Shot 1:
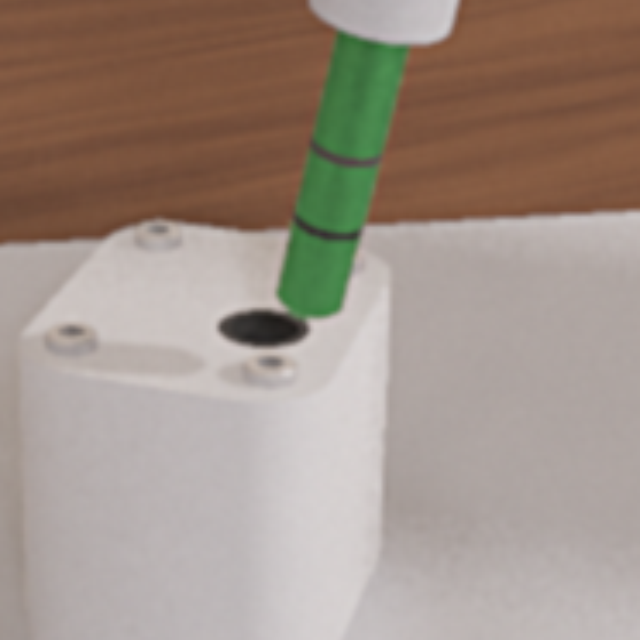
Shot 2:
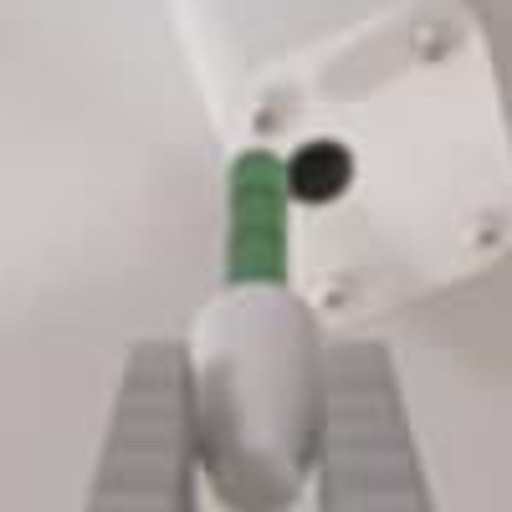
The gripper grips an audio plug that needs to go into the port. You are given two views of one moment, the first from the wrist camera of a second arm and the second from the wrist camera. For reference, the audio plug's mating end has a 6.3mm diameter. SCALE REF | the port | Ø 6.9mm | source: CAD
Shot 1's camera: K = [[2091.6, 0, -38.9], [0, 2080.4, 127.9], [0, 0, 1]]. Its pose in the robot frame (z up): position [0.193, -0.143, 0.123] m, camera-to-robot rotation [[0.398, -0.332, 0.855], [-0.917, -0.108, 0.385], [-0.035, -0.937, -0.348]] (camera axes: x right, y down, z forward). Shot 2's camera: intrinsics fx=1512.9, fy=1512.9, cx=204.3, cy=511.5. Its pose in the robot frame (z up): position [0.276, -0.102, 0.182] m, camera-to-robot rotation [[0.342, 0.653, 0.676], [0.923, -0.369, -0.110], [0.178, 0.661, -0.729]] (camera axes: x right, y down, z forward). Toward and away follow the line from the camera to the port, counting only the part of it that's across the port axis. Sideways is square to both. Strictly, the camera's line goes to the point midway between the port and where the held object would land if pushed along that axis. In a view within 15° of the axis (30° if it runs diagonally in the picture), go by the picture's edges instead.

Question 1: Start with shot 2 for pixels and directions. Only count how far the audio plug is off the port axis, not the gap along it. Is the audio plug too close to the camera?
Yes.

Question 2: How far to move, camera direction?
8.2 mm away from the camera.

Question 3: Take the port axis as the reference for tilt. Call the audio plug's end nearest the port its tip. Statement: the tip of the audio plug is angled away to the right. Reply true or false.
true
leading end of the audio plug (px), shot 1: [307, 307]
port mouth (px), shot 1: [263, 328]
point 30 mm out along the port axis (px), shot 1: [268, 35]
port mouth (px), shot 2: [318, 172]
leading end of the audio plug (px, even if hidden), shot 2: [258, 167]
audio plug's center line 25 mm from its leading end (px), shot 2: [257, 304]
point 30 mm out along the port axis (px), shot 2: [388, 322]
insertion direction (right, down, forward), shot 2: [-0.18, -0.66, 0.73]
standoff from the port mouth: 6.8 mm
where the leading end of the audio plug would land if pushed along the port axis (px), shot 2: [245, 137]
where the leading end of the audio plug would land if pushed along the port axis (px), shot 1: [305, 373]

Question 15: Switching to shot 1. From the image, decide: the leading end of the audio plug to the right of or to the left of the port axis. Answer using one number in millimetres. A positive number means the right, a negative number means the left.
4.0

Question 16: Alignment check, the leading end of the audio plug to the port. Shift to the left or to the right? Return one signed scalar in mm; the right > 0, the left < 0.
-4.0
